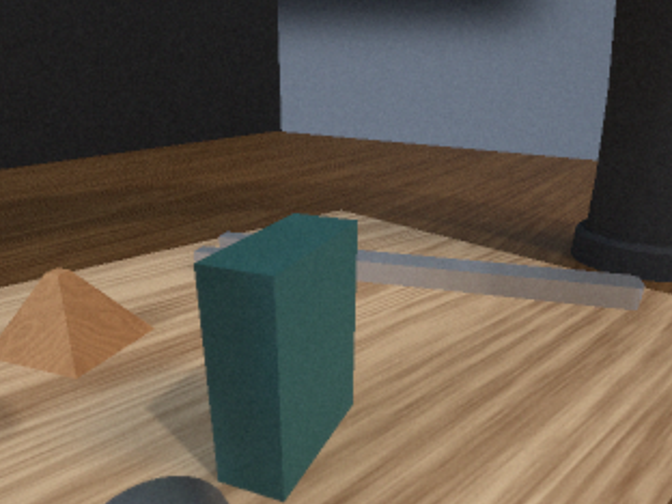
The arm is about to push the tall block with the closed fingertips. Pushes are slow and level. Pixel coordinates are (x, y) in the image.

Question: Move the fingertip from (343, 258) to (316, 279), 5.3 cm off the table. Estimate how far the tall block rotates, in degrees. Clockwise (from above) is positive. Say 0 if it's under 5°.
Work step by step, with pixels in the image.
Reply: In the image, it goes mostly left.
The center of mass is at (289, 348). Projected to the push's height, it's at (287, 302).
The push's line passes through the center of mass.
Pushing left, through the center of mass, slides it with almost no turn.
Answer: 0
